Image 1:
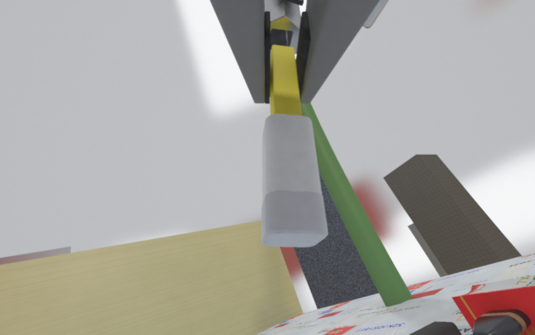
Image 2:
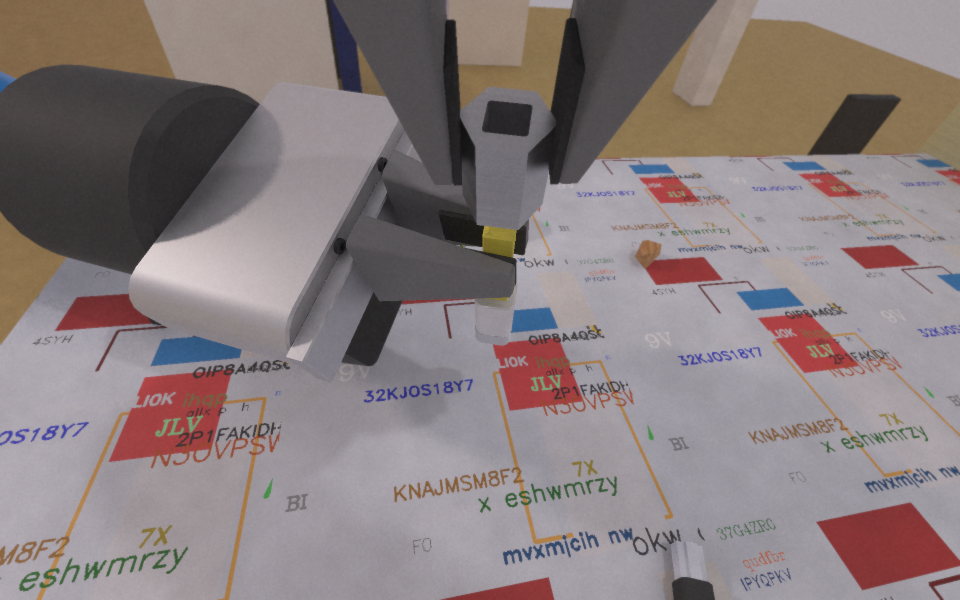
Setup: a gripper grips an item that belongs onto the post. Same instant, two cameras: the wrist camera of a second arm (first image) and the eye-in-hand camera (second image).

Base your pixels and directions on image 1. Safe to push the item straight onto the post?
Yes. It's lined up and straight, so slide it straight on.
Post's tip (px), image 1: (281, 54)
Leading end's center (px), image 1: (280, 40)
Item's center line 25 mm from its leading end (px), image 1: (278, 11)
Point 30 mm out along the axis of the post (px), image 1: (278, 17)
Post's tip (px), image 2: (500, 222)
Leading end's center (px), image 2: (502, 200)
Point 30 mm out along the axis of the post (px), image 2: (505, 142)
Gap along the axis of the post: 1.01 cm
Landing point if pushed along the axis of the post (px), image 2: (500, 222)
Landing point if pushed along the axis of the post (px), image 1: (281, 54)
